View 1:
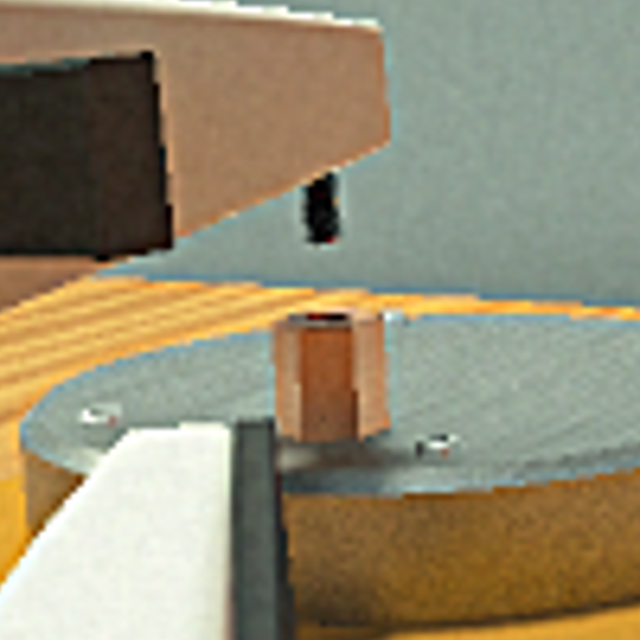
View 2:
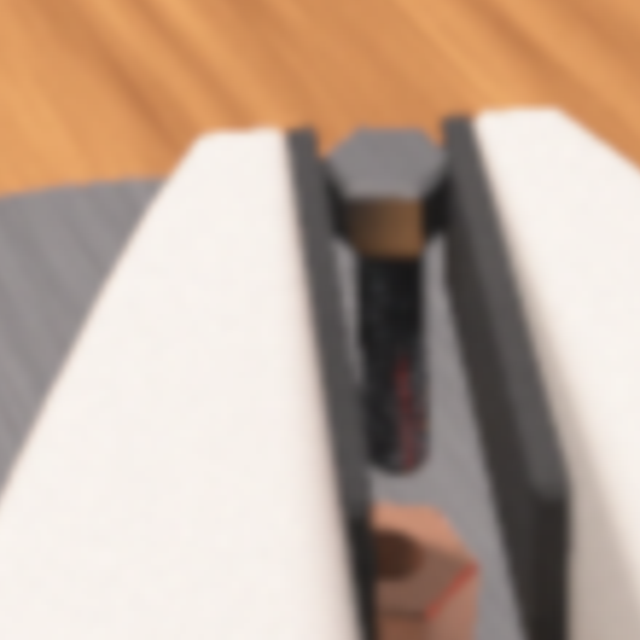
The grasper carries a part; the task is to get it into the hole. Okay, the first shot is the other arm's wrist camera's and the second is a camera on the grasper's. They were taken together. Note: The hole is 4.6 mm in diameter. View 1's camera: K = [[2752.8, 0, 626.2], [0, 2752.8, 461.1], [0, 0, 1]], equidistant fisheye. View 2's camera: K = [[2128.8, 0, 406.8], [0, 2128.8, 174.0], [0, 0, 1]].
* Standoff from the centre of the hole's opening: 7 mm
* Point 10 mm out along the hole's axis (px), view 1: (321, 213)
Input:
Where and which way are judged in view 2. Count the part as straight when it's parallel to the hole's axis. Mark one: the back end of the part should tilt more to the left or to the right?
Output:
right
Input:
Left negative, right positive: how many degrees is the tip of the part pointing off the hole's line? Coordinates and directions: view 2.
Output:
4.2°
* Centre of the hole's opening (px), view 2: (386, 554)
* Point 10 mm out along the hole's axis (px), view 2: (394, 416)
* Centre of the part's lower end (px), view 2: (396, 456)
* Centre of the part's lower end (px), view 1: (324, 242)
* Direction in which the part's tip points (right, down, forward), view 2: [0.02, 0.84, 0.54]
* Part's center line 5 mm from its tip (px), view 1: (319, 190)
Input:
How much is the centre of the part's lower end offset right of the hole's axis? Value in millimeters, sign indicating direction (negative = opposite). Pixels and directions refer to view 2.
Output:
0
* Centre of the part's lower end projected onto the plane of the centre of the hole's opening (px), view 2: (389, 554)
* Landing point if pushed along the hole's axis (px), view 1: (328, 316)
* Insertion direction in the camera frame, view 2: [-0.05, 0.85, 0.53]
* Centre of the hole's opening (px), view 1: (327, 316)
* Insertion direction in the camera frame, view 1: [0.03, 0.97, 0.23]
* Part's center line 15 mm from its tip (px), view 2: (389, 232)
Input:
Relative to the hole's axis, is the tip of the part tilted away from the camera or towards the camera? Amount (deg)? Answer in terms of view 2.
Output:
Away, 1.0°
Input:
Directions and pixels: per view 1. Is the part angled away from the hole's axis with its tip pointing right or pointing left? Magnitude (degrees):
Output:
Right, 2.8°
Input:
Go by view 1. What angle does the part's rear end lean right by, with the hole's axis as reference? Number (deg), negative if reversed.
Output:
-2.8
